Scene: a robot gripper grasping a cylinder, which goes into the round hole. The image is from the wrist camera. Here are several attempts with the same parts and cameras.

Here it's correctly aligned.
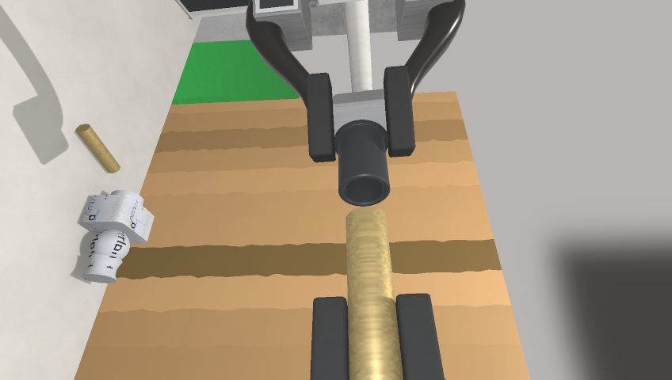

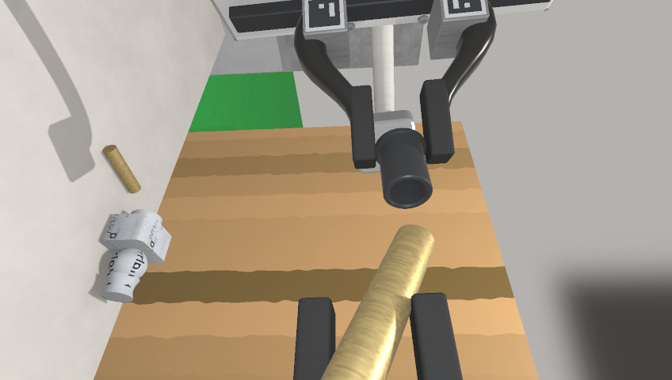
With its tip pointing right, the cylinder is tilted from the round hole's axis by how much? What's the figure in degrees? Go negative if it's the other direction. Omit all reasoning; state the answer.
+21

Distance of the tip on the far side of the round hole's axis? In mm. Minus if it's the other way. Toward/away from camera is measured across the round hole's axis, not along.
+3.0

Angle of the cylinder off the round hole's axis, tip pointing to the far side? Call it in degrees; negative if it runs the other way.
+18

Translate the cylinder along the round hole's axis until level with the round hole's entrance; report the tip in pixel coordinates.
(407, 199)

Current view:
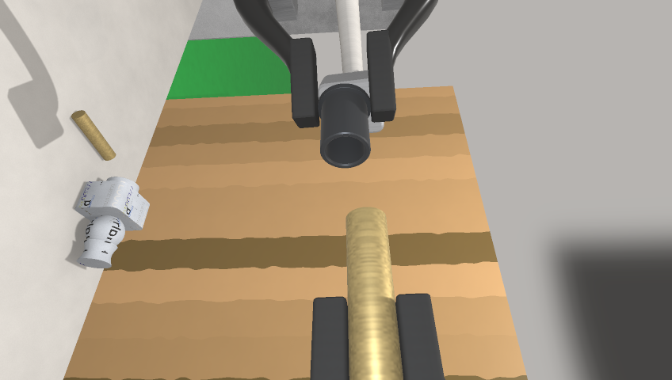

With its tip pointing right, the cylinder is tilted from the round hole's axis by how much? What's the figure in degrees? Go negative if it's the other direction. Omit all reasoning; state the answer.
0

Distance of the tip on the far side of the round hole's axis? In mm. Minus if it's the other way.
+7.0

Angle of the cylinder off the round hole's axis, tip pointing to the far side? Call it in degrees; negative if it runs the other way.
0

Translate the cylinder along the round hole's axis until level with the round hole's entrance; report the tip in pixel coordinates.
(362, 165)

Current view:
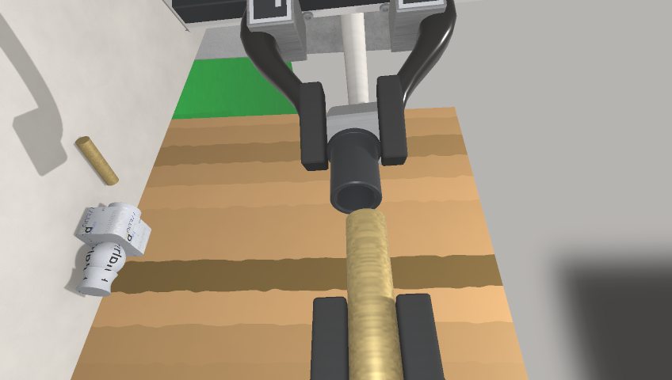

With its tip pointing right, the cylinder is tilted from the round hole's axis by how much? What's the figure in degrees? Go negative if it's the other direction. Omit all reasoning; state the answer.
0

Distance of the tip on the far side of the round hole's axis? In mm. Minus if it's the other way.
+0.9

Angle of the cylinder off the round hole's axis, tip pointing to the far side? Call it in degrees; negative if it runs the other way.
0

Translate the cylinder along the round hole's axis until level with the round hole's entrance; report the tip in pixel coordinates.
(364, 201)

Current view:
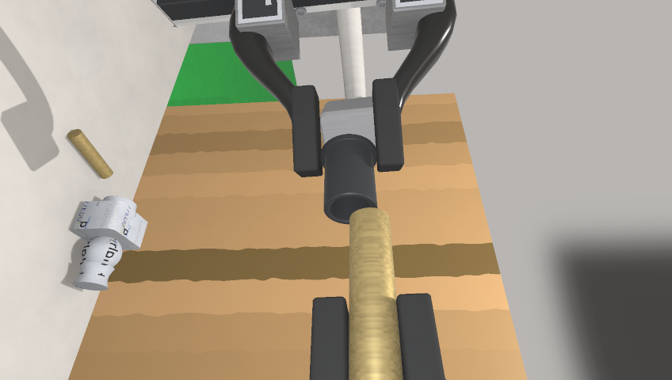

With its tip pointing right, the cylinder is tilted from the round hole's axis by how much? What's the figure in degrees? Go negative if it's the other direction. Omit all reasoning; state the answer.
+2

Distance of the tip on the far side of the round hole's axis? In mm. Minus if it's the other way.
+1.1

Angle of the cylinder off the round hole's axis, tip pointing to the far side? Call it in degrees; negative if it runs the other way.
+1

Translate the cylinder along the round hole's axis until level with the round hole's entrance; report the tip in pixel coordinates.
(368, 211)

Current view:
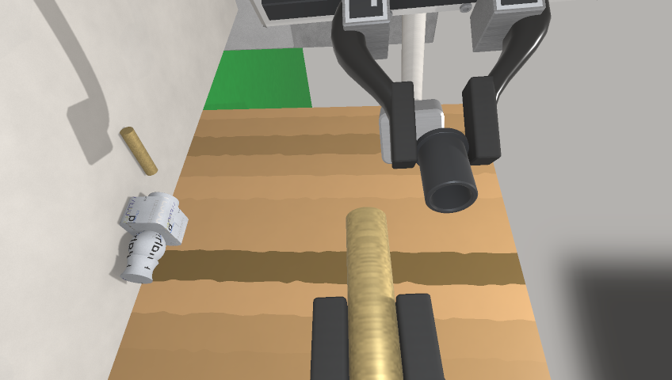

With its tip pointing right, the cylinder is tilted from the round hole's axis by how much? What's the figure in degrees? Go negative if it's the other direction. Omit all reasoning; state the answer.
-2

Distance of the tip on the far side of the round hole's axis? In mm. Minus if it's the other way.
-8.9

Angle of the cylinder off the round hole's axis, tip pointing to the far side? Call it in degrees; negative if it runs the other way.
-2

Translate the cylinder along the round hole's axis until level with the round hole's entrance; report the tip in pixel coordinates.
(365, 191)

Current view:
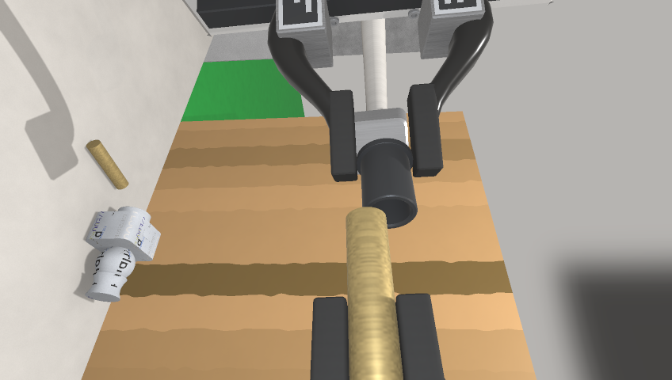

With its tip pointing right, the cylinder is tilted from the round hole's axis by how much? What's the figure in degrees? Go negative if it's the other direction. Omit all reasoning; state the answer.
0

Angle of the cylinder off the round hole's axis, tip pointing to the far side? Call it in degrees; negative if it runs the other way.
-3

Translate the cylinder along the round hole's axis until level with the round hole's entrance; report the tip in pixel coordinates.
(365, 214)

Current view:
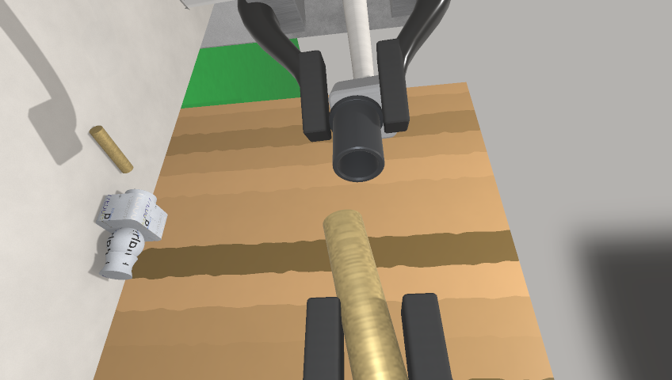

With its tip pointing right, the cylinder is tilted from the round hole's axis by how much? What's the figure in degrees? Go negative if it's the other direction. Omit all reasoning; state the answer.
-11

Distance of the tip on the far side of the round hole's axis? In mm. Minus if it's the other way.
+6.5

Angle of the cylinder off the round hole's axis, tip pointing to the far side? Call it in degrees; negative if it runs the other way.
+1

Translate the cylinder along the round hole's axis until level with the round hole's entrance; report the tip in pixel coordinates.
(341, 179)
